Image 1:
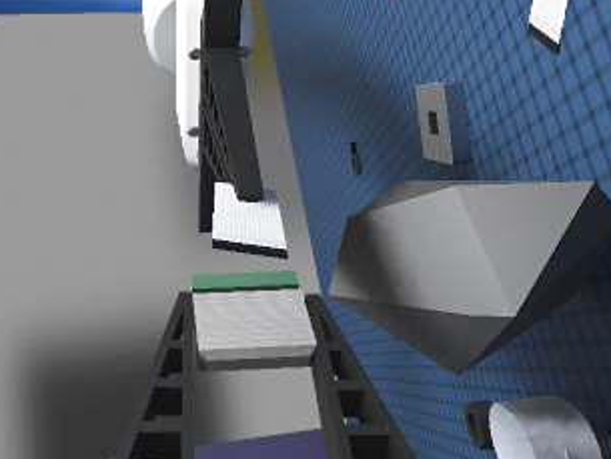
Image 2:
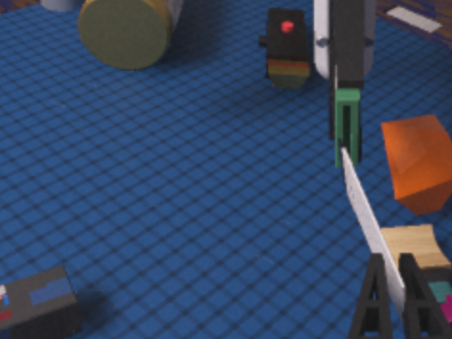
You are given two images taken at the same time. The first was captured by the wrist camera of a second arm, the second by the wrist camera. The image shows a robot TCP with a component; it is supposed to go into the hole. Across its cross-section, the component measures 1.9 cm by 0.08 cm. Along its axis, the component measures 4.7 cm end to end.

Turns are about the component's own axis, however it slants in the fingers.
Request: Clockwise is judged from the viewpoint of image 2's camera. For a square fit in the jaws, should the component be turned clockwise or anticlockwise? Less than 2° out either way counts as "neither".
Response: clockwise
